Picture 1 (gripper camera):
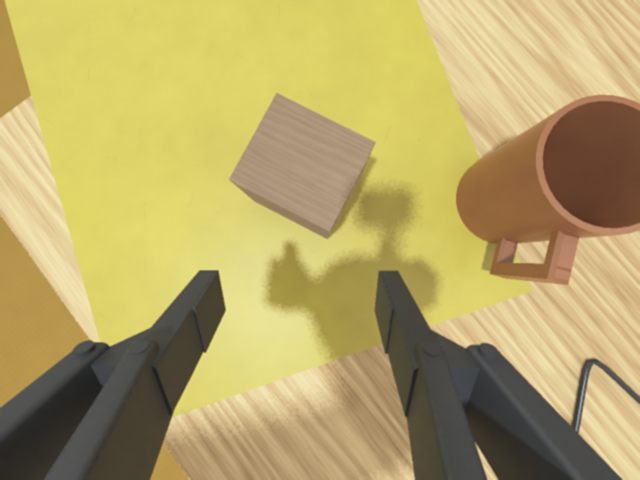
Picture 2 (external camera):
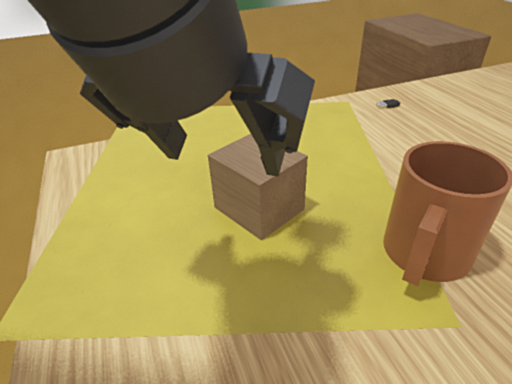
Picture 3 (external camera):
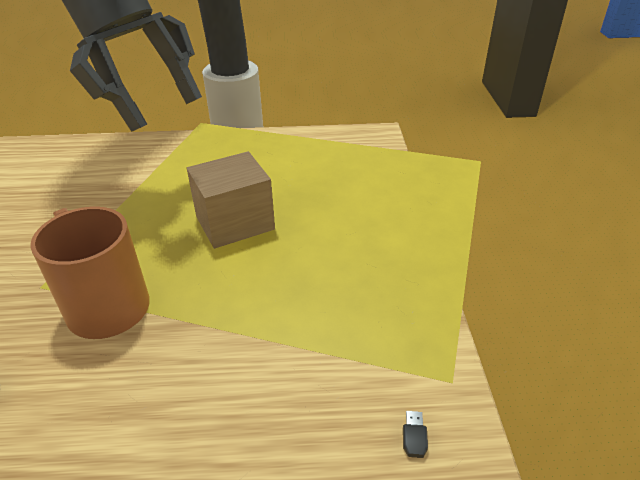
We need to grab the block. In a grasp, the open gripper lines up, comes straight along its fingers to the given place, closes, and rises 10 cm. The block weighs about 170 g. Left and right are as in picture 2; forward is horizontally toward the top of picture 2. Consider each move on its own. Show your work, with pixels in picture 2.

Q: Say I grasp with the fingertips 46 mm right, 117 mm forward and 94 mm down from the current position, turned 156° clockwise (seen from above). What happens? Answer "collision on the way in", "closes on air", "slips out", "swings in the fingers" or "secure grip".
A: Open fingertips: (251, 171) and (310, 167)
Their height above the table: 17 mm
Way in: a finger hits the block at (250, 158).
Answer: collision on the way in

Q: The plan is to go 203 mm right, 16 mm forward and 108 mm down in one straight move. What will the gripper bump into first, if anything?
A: Path of the gripper's tip: (225, 154) to (460, 240)
Height above the table: 111 mm to 3 mm
After 106 mm, a finger hits the mug at (404, 196).
Answer: The mug
